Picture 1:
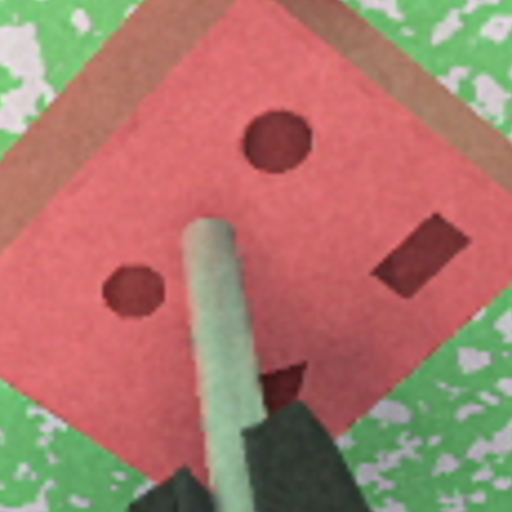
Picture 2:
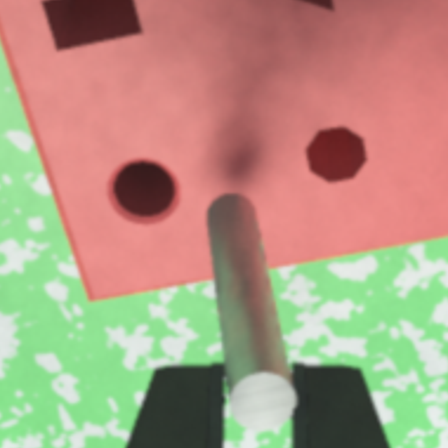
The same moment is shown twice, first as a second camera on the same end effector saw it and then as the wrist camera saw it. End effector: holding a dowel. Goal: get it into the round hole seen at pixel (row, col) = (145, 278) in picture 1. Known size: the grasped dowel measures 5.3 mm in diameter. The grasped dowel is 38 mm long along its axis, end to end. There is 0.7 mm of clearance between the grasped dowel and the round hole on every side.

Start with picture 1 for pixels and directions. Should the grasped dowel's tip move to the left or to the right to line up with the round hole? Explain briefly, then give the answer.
Leading end at (207, 239), round hole at (278, 145)
Gap along the axis ≈ 6.7 mm
Pushed straight in, it lands at (201, 205)
Its miss has a component of 89.5 px to the left
Scale that way ≈ 10.46 px/mm
Offset = 89.5 / 10.46 = 8.6 mm
Final answer: Right

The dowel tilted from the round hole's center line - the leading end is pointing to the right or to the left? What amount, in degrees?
2° right

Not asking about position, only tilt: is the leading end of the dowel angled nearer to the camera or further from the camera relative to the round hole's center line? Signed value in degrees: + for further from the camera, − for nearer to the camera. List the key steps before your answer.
If it were straight, the dowel would be seen about 30° from end-on
It's seen about 38° from end-on
Its back end leans 38 - 30 = 8° further from the camera, so its leading end points nearer to the camera
Final answer: -8

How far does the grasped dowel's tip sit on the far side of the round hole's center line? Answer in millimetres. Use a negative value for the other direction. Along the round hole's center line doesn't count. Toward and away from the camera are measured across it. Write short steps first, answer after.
Picture 1: leading end at (207, 239), round hole at (278, 145)
Picture 2: leading end at (231, 217), round hole at (143, 191)
Let g be the gap along the axis, d the offset away from picture 1's camera, and s the offset to the right in picture 1
s ≈ -8.6 mm
In picture 1 it looks 6.5 mm out along the axis: 0.47 g + 0.88 d + 0.05 s = 6.5
In picture 2 it looks 0.9 mm out along the axis: 0.47 g - 0.87 d - 0.18 s = 0.9
Solving: g = 6.6 mm, d = 4.3 mm
Final answer: 4.3
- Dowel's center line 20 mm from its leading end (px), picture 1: (228, 380)
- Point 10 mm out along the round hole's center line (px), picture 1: (292, 194)
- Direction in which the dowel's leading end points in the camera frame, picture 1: [0.01, -0.67, 0.74]
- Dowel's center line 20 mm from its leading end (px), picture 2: (245, 301)
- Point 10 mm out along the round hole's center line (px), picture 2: (136, 237)
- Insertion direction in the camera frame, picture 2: [0.01, -0.60, 0.80]
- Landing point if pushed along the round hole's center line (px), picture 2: (232, 186)

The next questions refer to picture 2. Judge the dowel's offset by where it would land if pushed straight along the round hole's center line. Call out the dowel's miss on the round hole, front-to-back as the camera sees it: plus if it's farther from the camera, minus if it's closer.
-1.9 mm

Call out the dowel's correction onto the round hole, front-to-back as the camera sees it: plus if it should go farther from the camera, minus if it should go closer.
+1.9 mm
